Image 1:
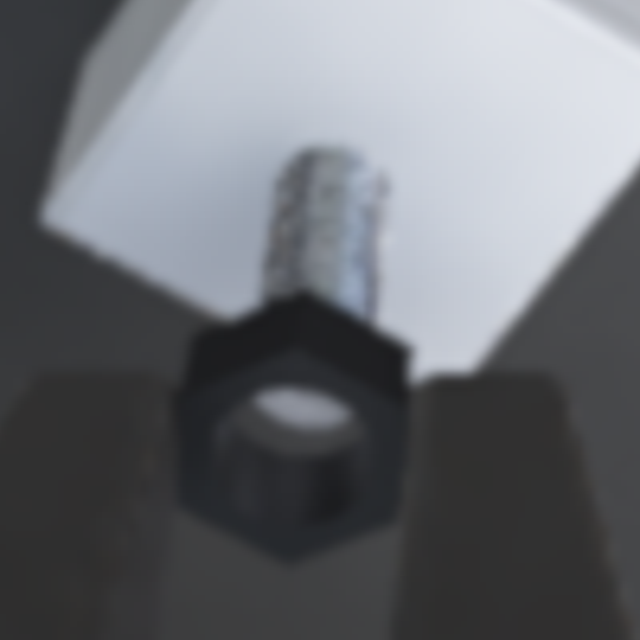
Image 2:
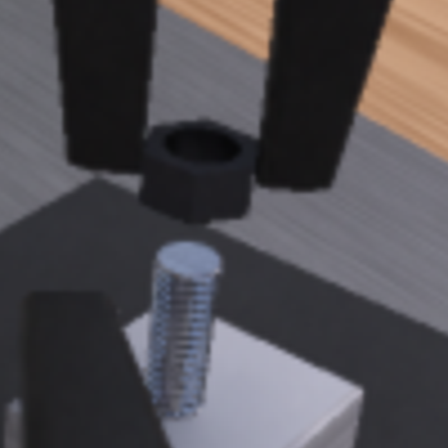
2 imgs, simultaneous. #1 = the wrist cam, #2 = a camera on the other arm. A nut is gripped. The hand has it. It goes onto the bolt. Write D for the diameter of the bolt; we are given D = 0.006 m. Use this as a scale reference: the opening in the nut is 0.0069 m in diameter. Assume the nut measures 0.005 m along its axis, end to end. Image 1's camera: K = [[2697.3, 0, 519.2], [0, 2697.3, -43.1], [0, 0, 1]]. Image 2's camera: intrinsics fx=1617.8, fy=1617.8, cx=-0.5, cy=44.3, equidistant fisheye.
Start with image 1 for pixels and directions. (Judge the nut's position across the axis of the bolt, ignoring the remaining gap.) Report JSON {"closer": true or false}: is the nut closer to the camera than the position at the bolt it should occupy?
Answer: {"closer": true}

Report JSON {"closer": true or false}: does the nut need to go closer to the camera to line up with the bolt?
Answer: {"closer": false}

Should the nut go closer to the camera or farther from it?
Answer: Farther
